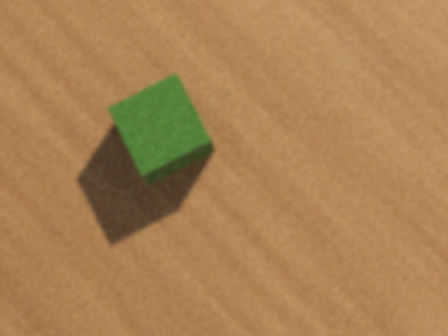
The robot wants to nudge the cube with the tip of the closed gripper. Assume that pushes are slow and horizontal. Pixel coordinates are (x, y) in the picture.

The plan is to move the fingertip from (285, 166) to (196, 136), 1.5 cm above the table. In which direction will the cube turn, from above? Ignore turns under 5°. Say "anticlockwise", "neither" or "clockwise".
neither
